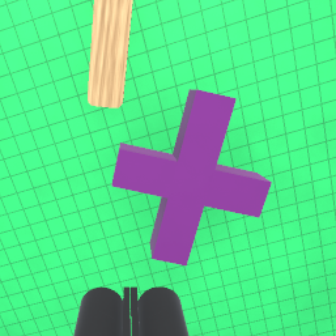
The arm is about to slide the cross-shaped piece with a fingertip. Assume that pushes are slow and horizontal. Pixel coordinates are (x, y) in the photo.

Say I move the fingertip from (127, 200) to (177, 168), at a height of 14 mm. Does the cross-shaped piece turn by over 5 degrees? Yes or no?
Yes
